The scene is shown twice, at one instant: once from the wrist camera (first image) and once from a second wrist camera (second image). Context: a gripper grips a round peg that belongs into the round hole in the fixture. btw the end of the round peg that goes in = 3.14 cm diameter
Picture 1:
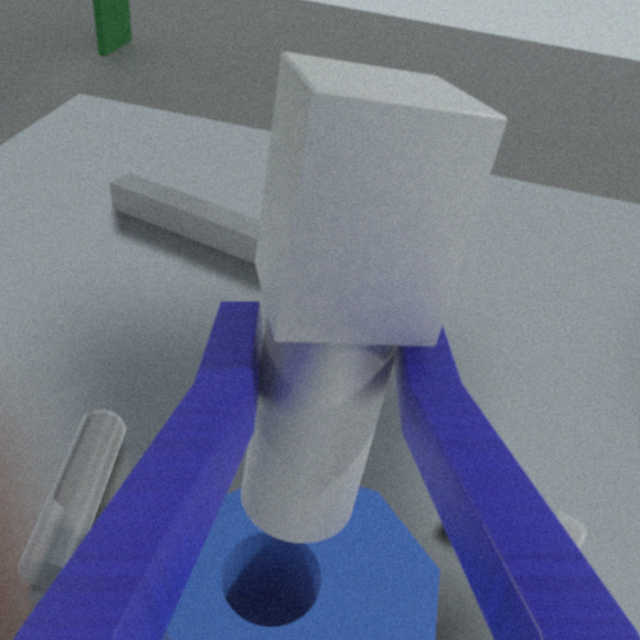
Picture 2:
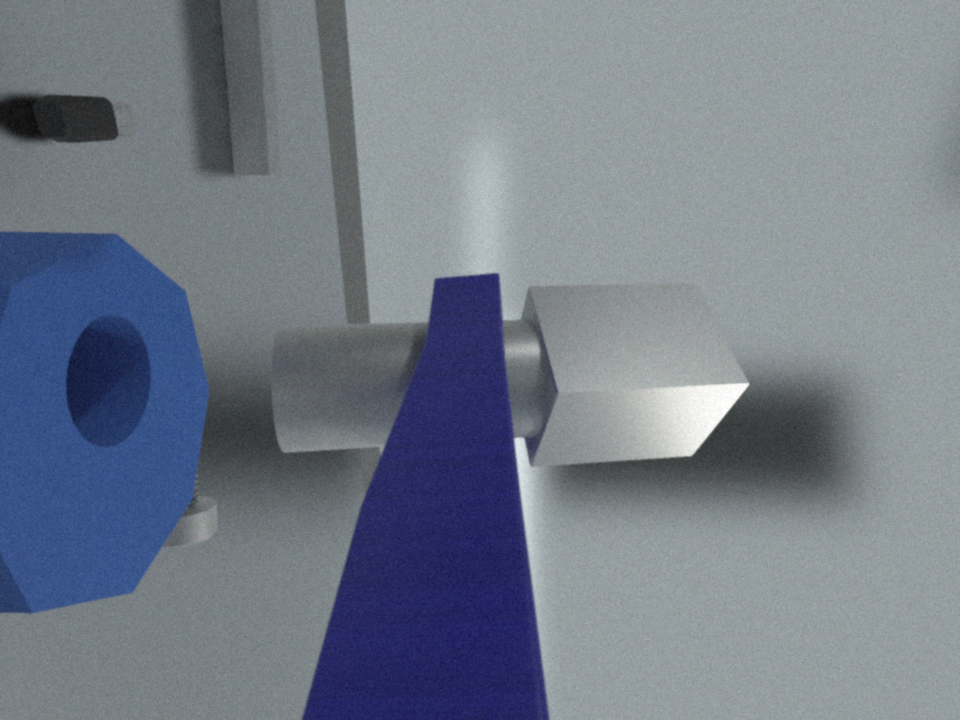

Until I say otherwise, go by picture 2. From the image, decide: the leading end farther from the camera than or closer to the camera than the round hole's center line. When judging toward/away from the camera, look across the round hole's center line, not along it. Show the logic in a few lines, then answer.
Picture 2: leading end at (284, 388), round hole at (113, 380)
Picture 1: leading end at (297, 496), round hole at (271, 576)
Let g be the gap along the axis, d the offset away from picture 2's camera, and s the offset downward in picture 2
s ≈ 1.3 mm
In picture 2 it looks 35.9 mm out along the axis: 0.85 g + 0.53 d = 35.9
In picture 1 it looks 4.3 mm across the axis (right is positive): 0.65 d + 0.76 s = 4.3
Solving: g = 39.1 mm, d = 5.1 mm
=> Farther
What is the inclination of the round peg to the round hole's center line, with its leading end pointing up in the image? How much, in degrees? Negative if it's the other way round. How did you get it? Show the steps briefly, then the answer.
Leading end at (284, 388)
50 mm back along its center line: (481, 380)
If it were straight, that would be at (484, 392)
The difference has a component of 12.1 px up in the image
At about 3.89 px/mm, that's 12.1 / 3.89 = 3.1 mm
Its back end leans asin(3.1 / 50) = 4° that way, so its leading end points down in the image
=> -4
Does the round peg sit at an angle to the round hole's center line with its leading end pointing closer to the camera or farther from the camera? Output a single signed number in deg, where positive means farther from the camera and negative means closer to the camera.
-8
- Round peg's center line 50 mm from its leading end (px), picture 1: (328, 349)
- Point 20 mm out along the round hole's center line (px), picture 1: (276, 542)
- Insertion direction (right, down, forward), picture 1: [-0.12, 0.76, 0.64]
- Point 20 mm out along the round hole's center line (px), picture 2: (197, 382)
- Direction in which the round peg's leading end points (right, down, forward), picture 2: [-0.99, 0.04, -0.16]
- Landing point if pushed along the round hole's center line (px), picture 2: (125, 386)
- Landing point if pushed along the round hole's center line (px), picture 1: (286, 568)
